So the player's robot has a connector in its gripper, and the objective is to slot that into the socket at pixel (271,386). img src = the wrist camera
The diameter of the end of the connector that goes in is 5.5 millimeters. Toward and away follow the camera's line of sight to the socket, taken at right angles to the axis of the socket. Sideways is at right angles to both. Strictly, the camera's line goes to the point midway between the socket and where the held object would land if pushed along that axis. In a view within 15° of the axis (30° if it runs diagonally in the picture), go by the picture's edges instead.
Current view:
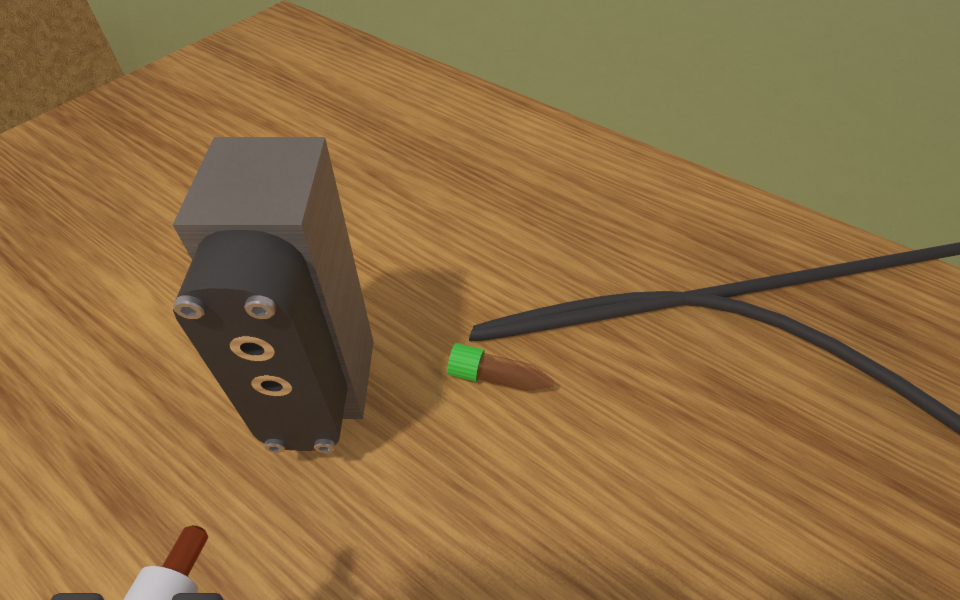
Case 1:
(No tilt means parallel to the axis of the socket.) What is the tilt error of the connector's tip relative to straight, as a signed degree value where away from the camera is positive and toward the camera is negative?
+8°
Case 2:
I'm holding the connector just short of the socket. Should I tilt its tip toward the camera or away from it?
Toward the camera.
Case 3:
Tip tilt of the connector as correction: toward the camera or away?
As correction, the tip should be tilted 8° toward the camera.
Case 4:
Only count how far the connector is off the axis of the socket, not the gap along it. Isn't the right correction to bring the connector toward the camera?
No
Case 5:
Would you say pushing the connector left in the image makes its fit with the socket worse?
Yes
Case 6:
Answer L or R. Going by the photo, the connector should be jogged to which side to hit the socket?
R
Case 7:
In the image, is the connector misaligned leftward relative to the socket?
Yes
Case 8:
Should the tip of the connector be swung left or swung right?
It should be swung left.
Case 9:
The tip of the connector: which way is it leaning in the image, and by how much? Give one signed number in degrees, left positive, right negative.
-12°
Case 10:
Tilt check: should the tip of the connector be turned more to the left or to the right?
left
